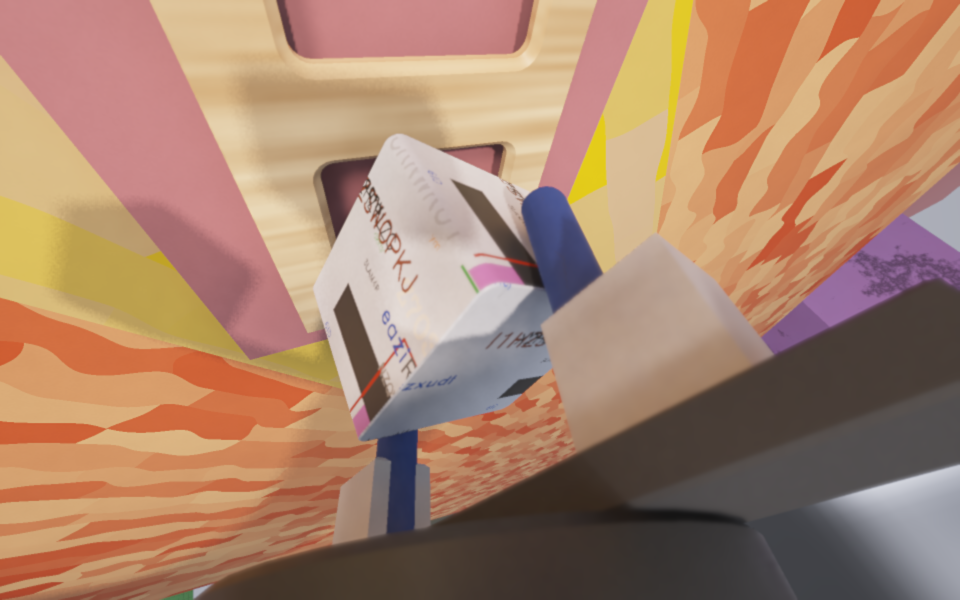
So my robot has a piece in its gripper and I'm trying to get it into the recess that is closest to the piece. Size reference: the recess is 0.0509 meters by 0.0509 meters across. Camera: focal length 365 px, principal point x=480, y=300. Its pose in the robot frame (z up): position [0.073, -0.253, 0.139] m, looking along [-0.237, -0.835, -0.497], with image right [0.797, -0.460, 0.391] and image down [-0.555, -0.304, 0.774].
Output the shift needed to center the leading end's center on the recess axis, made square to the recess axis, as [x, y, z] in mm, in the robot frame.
[-1.9, -4.9, 0.0]

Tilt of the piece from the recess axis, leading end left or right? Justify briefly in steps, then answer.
Leading end at x=428, y=241
30 mm back along its center line: x=474, y=322
If it were straight, that would be at x=467, y=326
The difference has a component of 7.7 px right
At about 4.09 px/mm, that's 7.7 / 4.09 = 1.9 mm
Its rear end leans asin(1.9 / 30) = 4° that way, so its leading end points left
Answer: Left

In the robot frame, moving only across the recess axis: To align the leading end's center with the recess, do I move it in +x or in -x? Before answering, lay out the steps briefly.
Move right ≈ -0.1 mm, along [0.94, -0.34, 0.00]
Move away from the camera ≈ 5.3 mm, along [-0.34, -0.94, 0.00]
x: -0.1 × 0.94 + 5.3 × -0.34 = -1.9 mm
Answer: -x

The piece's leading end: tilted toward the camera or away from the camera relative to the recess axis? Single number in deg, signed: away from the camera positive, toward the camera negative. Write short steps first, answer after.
If it were straight, the piece would be seen about 49° from end-on
It's seen about 48° from end-on
Its rear end leans 49 - 48 = 1° toward the camera, so its leading end points away from the camera
Answer: 1

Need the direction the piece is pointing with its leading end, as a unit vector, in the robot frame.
[-0.06, 0.02, -1.00]

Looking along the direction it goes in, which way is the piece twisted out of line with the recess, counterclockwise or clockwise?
It's twisted 31° clockwise out of line.

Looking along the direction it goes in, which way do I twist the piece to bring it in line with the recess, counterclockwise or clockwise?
Twist it 31° counterclockwise.

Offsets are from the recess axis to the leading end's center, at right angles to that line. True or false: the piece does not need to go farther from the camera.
False

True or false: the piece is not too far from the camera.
True

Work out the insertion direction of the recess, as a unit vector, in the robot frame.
[0.00, 0.00, -1.00]

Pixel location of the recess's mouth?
x=423, y=230

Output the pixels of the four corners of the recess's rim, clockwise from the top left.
x=318, y=169, x=511, y=146, x=485, y=266, x=351, y=298

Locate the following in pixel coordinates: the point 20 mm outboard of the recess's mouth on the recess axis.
x=445, y=278

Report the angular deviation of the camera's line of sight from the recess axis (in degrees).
47°

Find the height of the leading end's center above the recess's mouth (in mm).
9.5 mm

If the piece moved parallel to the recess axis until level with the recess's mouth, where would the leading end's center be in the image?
x=418, y=218
